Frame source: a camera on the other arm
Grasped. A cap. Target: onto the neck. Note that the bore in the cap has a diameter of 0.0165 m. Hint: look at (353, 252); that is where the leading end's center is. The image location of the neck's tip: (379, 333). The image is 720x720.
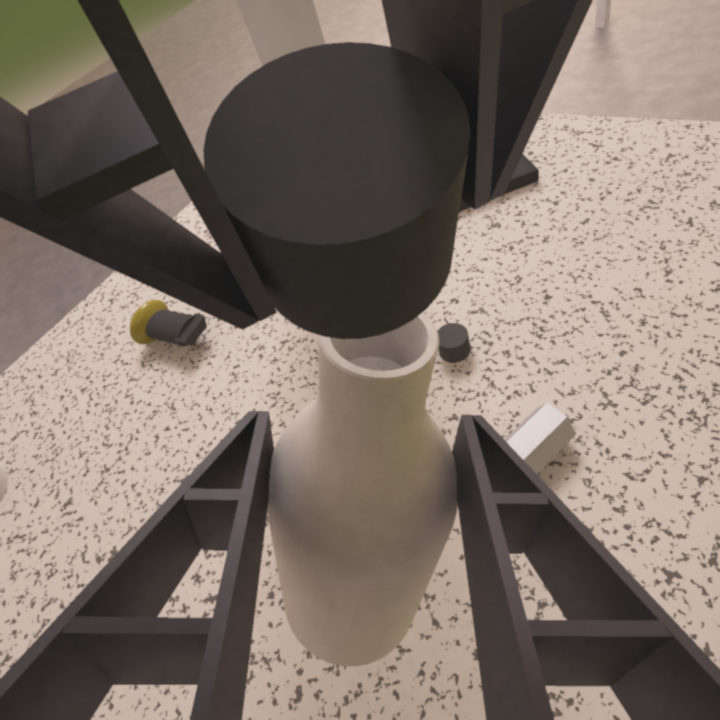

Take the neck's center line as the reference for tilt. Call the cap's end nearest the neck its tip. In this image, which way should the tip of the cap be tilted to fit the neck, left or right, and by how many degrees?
Left, 6 degrees
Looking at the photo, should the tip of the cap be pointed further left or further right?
It should be pointed further left.
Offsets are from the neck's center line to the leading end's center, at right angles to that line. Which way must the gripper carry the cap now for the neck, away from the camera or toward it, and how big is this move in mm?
Away from the camera, 1.3 mm.
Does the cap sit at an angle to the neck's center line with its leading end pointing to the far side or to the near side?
far side
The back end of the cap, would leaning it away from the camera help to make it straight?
Yes
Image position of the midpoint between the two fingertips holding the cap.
(352, 229)
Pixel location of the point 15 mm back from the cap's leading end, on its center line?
(334, 133)
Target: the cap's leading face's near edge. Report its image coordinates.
(349, 340)
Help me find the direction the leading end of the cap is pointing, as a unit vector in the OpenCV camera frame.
[0.08, 0.39, 0.92]
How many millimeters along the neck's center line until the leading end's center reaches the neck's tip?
12.3 mm
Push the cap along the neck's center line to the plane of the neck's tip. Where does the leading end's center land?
(349, 338)
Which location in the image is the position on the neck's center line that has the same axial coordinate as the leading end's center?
(388, 247)
